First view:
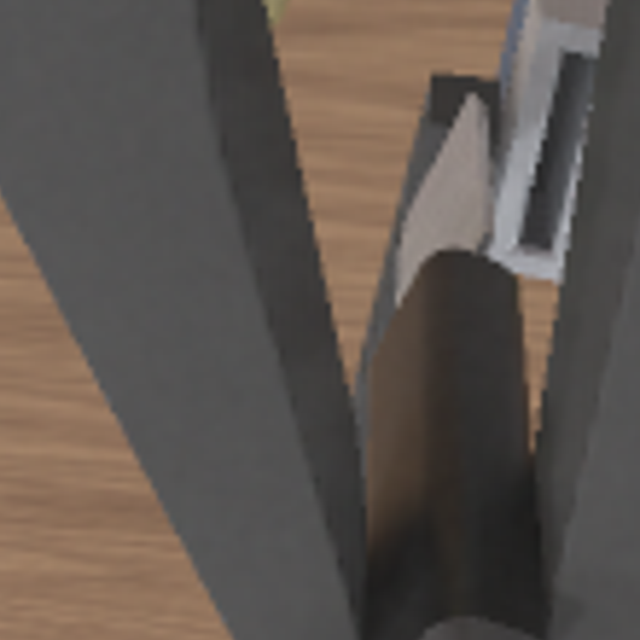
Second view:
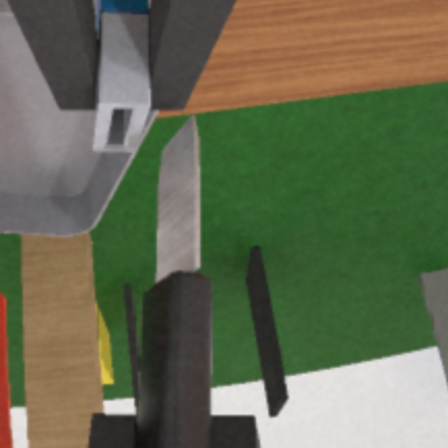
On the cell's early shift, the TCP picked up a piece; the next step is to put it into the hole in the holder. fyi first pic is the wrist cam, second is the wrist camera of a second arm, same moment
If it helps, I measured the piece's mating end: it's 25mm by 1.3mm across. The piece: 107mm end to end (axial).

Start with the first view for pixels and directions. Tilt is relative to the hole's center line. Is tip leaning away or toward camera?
toward
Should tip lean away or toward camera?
away
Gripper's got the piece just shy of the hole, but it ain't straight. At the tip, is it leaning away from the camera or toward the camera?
Toward
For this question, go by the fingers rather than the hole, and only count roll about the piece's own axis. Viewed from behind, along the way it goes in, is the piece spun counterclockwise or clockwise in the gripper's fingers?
clockwise
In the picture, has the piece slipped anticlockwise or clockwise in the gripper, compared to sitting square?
clockwise
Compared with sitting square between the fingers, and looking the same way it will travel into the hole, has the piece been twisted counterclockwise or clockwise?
clockwise
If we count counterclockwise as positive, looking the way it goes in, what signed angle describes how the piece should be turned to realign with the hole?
13°
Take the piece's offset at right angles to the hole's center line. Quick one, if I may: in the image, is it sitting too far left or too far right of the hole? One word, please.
left
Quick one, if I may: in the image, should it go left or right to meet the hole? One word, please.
right
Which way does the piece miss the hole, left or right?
left
